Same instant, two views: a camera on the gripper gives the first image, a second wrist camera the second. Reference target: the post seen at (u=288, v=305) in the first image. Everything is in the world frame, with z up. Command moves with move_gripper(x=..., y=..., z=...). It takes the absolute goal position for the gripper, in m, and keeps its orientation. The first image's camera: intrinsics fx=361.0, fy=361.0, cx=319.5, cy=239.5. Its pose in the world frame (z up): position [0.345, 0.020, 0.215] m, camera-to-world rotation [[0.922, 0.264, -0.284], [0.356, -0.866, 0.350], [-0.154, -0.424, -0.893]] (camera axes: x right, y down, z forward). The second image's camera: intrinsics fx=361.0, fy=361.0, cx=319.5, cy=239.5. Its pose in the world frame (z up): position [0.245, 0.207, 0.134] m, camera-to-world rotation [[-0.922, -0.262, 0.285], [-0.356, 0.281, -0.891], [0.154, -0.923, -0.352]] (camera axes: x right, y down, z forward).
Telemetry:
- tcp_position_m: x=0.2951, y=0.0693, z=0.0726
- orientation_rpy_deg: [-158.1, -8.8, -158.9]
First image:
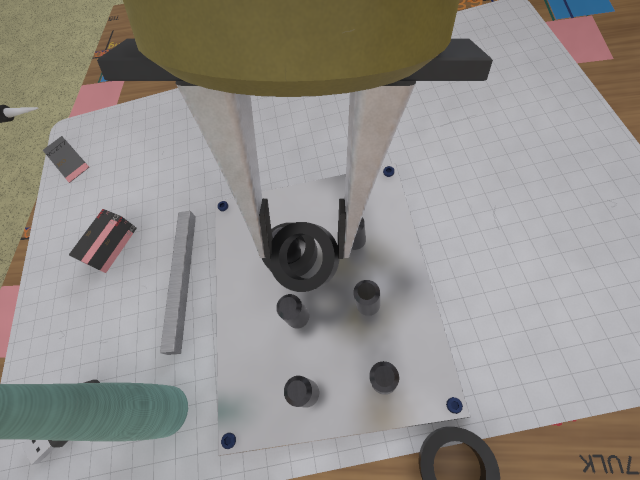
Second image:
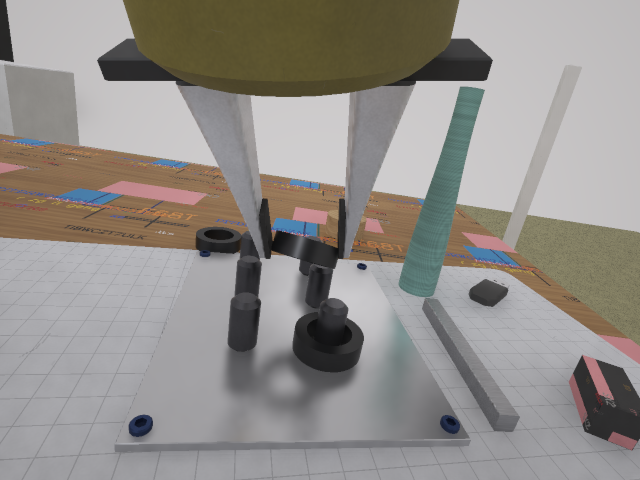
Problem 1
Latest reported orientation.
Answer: [-158.1, -8.8, -158.9]

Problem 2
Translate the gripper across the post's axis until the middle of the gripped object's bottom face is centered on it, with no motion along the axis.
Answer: move_gripper(x=0.2923, y=0.0474, z=0.0726)
